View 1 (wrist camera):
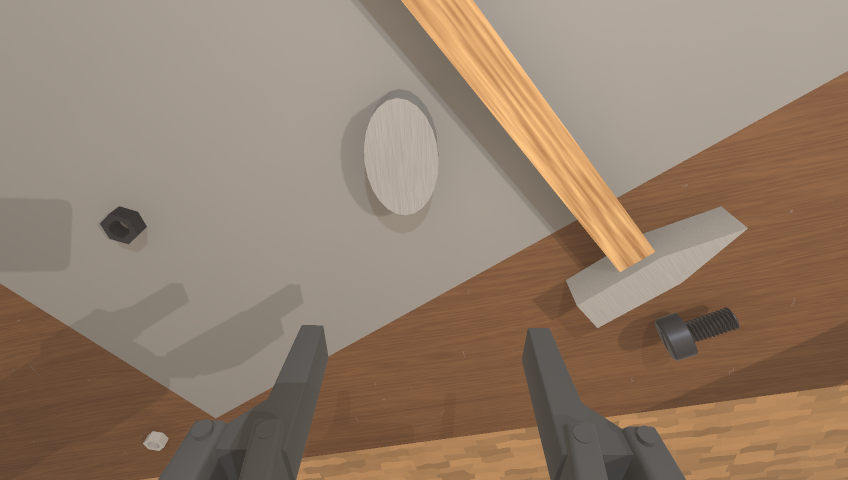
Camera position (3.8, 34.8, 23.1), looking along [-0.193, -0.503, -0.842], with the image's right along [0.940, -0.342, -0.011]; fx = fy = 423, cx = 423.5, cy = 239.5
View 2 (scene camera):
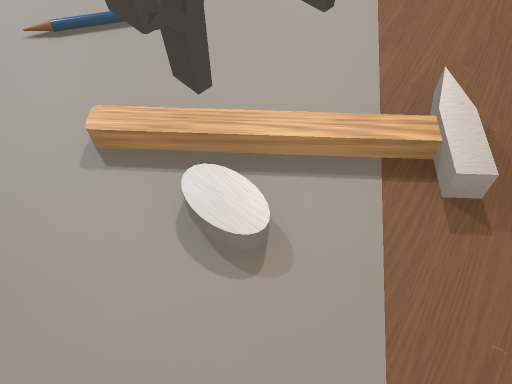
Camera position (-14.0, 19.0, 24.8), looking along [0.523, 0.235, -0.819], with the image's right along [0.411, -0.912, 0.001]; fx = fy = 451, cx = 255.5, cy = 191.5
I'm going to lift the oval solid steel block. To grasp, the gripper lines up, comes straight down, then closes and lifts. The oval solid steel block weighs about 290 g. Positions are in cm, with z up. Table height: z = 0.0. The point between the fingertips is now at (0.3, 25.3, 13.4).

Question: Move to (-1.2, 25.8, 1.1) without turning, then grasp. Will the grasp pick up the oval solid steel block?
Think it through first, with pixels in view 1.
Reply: Open fingertips: (343, 181) and (456, 182)
Their height above the table: 1.1 cm
Way in: clear.
The fingers overlap it by 0.7 cm from their tips.
Width at the pads: 3.7 cm
Once gripped, the pads press on it about 10° from head-on.
Weight: about 290 g
Center of mass: (402, 154), 1.5 cm horizontally from the middle of where it's gripped
The pads can hold that.
Answer: Yes.

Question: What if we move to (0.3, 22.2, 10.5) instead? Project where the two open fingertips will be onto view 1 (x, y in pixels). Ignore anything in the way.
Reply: (373, 338) and (527, 340)

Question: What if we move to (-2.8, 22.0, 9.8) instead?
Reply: (315, 348) and (458, 349)
